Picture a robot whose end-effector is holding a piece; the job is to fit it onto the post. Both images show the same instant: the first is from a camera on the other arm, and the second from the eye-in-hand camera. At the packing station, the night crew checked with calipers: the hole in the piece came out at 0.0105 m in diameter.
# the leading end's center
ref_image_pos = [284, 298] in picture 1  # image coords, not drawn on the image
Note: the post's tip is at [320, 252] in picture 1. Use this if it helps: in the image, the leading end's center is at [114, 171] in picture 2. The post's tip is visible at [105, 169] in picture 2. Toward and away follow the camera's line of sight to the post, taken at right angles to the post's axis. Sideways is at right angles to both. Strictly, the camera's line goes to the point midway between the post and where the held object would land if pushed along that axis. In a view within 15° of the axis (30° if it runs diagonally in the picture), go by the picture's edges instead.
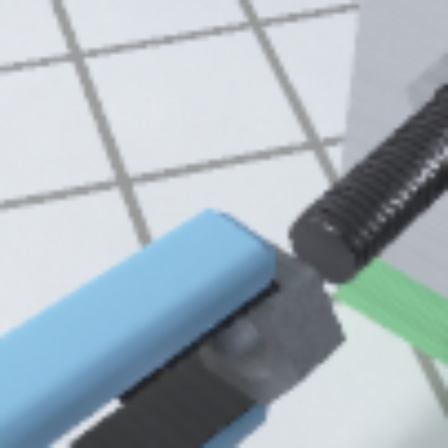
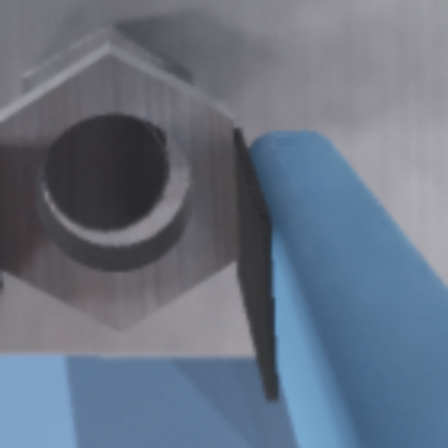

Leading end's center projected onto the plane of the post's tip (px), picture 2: [115, 158]
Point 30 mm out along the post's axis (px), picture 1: [148, 408]
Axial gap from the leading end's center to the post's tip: 7.8 mm

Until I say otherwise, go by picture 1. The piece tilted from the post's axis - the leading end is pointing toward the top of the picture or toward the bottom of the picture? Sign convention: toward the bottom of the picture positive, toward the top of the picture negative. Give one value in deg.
2
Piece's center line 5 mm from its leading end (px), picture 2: [114, 183]
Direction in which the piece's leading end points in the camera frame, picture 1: [0.67, -0.56, 0.48]
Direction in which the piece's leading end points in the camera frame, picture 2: [0.05, 0.01, 1.00]
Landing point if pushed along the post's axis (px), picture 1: [325, 260]
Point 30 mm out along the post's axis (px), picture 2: [98, 236]
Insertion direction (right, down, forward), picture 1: [0.65, -0.58, 0.50]
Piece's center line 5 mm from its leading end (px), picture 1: [255, 323]
